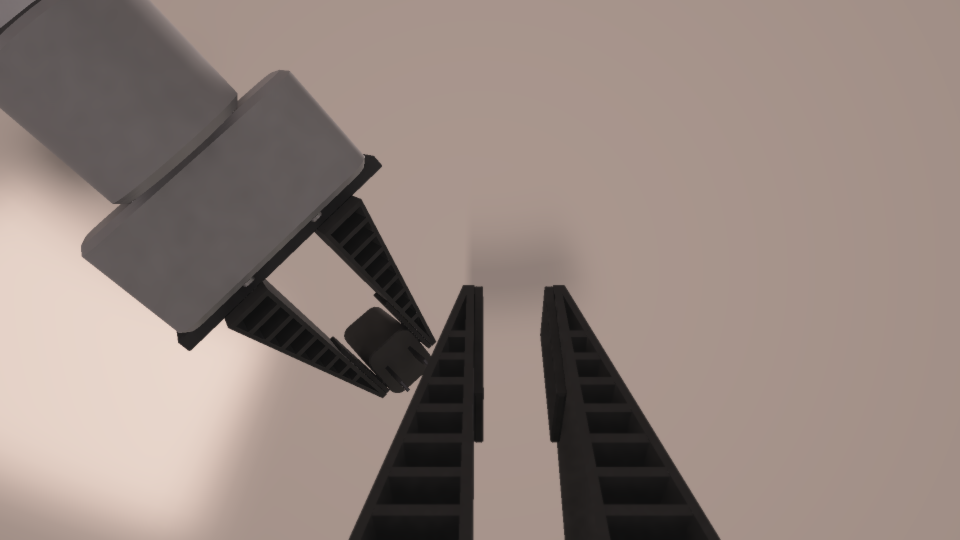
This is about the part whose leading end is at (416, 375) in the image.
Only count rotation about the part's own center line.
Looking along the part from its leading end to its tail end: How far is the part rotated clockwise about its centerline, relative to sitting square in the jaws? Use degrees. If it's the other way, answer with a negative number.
6

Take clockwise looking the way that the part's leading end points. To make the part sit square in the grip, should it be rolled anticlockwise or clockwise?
Clockwise
